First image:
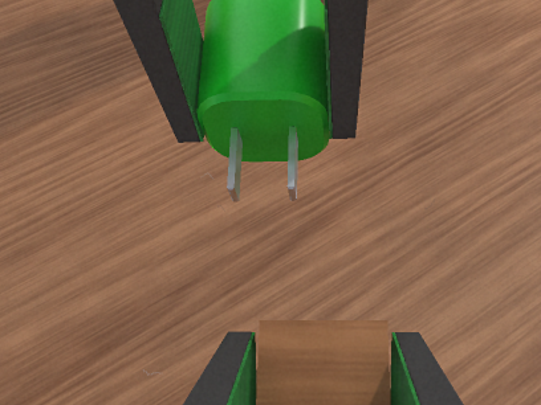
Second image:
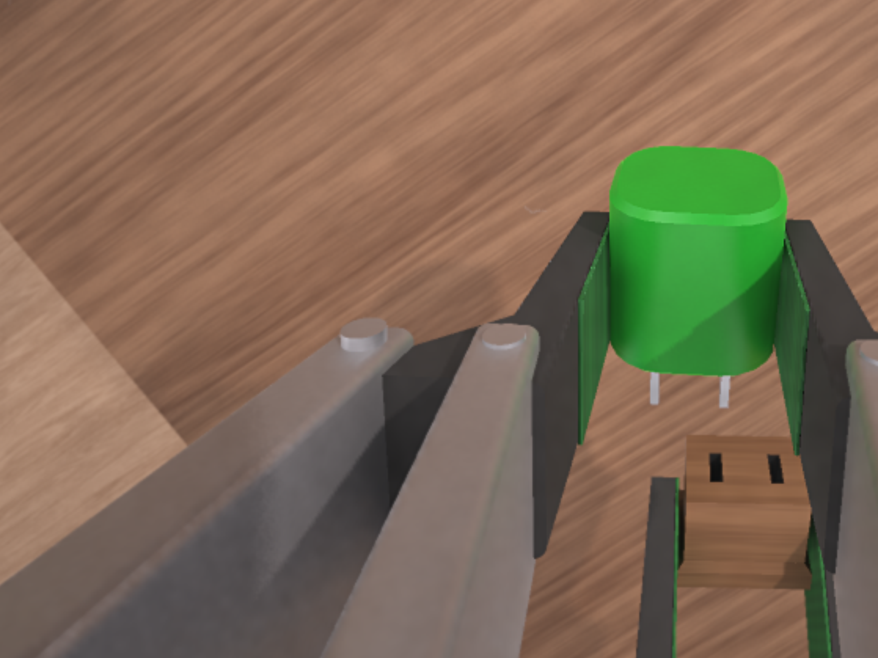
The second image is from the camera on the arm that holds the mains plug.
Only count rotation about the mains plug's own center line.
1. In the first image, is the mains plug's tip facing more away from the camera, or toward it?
Toward
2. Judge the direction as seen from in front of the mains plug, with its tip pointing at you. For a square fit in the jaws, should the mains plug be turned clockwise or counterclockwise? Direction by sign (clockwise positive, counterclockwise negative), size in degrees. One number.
0
